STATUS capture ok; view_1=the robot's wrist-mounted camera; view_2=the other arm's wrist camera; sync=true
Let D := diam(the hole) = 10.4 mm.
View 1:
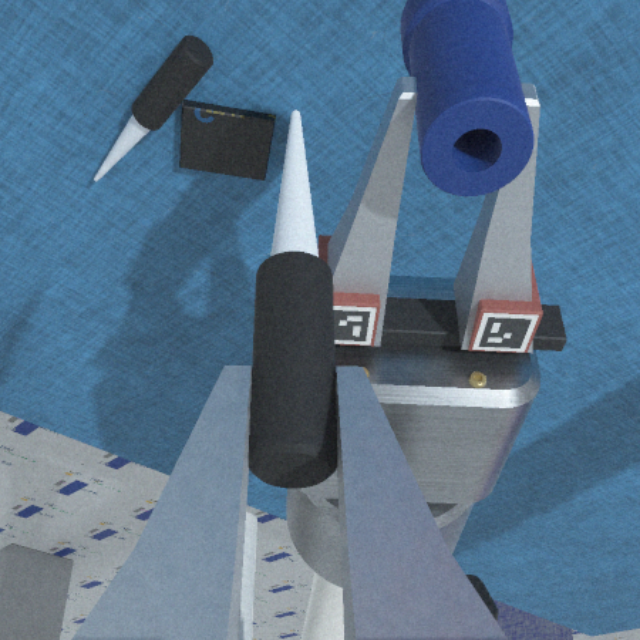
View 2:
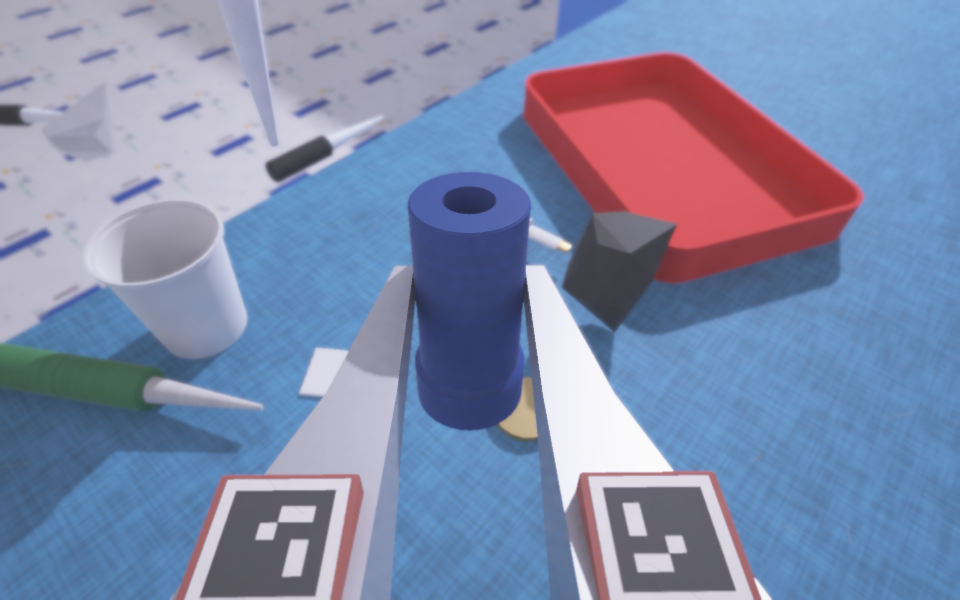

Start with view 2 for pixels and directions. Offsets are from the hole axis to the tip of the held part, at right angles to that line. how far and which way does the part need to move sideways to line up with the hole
35.3 mm right
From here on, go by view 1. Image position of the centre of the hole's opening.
(476, 151)
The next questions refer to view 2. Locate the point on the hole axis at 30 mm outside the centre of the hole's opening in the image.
(468, 28)
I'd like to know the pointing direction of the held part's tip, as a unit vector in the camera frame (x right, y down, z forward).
[-0.04, 0.70, 0.72]
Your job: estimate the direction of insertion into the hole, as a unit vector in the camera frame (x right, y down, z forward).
[-0.01, 0.76, 0.65]
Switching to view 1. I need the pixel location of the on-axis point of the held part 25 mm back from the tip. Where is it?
(295, 206)
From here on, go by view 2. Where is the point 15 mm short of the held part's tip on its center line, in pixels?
(254, 67)
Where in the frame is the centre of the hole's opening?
(469, 199)
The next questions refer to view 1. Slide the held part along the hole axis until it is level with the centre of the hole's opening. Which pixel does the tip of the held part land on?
(296, 96)
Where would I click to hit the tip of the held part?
(295, 114)
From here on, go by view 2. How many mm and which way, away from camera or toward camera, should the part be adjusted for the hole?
17.2 mm toward the camera.
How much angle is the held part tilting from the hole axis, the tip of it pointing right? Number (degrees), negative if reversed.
-1
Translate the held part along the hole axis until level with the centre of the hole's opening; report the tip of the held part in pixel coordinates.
(281, 174)
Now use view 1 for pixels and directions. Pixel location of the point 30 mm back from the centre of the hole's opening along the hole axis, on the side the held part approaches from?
(494, 246)
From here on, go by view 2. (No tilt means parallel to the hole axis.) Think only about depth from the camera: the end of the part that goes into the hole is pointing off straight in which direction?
Away from the camera
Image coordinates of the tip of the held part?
(274, 144)
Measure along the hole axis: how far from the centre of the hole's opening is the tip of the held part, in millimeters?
6.4 mm
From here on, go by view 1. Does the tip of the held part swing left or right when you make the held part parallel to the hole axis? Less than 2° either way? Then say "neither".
neither
